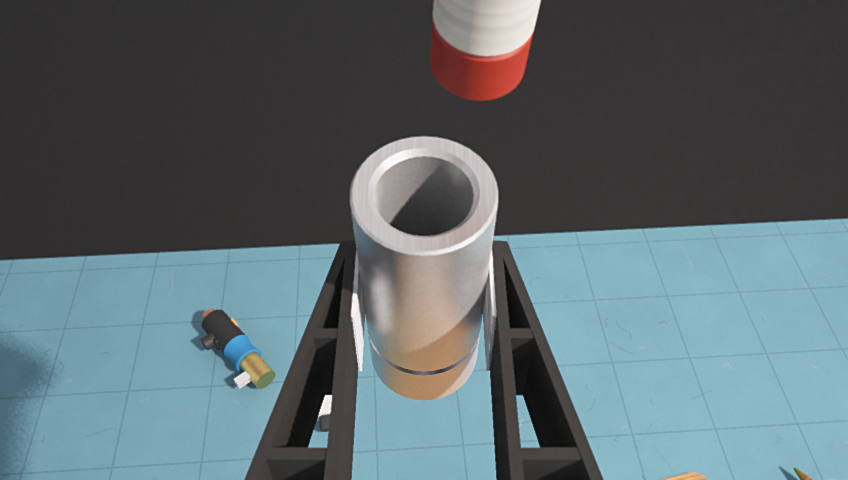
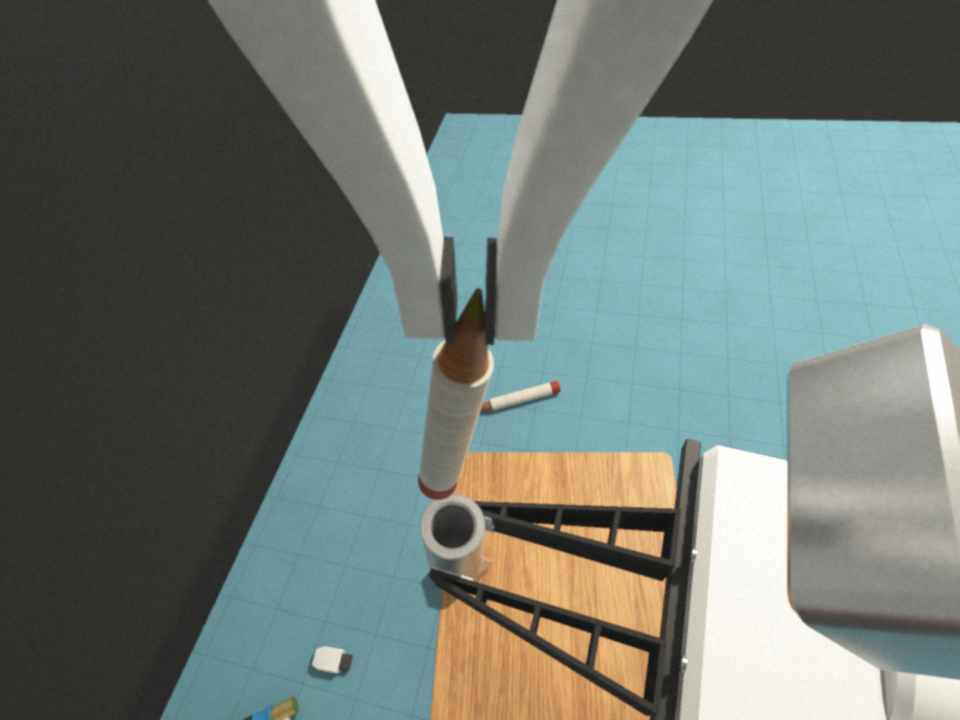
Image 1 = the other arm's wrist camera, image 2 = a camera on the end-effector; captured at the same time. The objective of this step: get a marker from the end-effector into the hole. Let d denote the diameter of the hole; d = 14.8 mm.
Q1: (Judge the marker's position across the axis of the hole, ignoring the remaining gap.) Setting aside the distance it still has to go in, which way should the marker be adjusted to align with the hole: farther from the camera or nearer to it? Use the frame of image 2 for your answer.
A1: Nearer
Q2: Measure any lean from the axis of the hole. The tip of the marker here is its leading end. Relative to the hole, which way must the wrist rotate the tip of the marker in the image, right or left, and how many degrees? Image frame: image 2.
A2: Right, 6.4 degrees
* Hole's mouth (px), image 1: (423, 191)
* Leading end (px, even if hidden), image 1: (476, 67)
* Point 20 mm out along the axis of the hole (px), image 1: (423, 95)
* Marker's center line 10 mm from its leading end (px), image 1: (484, 13)
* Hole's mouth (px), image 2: (452, 525)
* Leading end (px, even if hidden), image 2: (437, 481)
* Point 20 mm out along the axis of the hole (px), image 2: (451, 507)
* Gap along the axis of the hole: 17.9 mm
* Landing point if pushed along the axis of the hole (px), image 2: (439, 499)
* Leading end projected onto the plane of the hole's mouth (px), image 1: (470, 153)
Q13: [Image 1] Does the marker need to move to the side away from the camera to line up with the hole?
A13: No
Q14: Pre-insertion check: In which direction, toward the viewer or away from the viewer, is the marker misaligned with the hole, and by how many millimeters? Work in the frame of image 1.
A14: Away from the viewer, 7.5 mm
